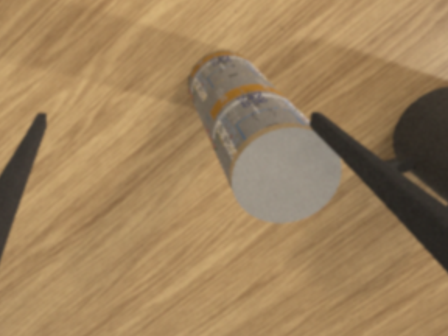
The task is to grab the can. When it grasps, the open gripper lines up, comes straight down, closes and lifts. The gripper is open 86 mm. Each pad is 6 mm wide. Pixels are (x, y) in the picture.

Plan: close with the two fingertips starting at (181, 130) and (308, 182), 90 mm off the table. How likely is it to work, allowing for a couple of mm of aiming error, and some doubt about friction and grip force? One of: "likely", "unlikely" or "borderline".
borderline
